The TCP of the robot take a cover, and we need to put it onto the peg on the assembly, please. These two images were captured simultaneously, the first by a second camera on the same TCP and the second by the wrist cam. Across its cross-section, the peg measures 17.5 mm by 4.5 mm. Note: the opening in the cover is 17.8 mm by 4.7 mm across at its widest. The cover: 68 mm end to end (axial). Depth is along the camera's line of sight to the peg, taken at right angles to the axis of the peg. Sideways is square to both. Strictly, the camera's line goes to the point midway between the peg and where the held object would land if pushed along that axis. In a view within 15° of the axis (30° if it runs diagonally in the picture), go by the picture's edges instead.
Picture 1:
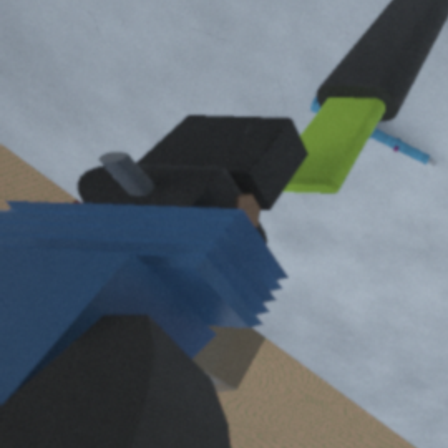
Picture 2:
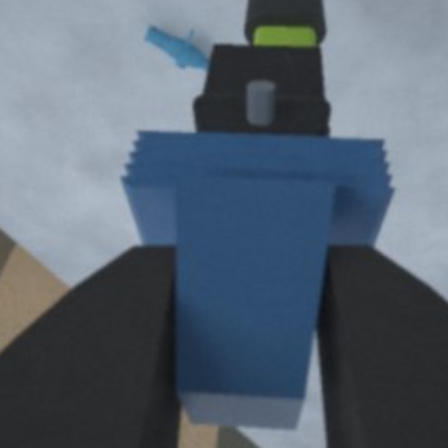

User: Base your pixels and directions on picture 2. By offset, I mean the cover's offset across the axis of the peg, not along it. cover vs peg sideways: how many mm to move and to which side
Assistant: 4 mm, right
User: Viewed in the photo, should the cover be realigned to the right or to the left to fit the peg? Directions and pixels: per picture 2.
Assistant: Right
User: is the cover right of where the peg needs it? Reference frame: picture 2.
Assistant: no
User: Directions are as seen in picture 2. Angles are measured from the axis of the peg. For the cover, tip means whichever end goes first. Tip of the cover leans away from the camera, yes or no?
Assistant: No
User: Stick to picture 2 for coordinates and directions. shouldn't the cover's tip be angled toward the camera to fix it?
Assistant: no
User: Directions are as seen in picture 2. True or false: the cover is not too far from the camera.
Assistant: True
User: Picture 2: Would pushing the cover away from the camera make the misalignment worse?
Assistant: No
